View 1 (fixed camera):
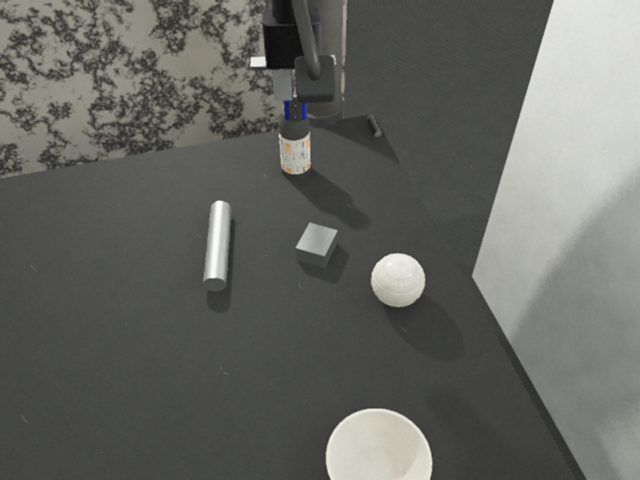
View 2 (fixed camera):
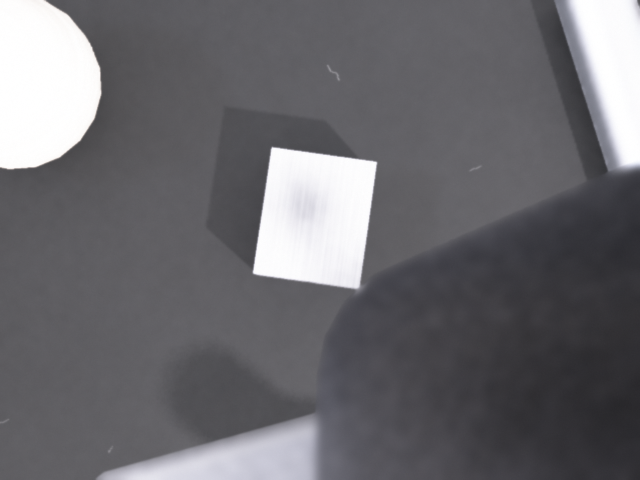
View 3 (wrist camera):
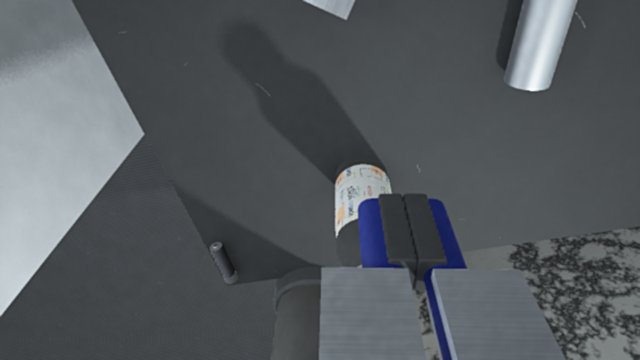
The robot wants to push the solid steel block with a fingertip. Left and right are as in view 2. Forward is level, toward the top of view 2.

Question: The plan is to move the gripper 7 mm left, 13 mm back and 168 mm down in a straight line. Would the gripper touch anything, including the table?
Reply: No.
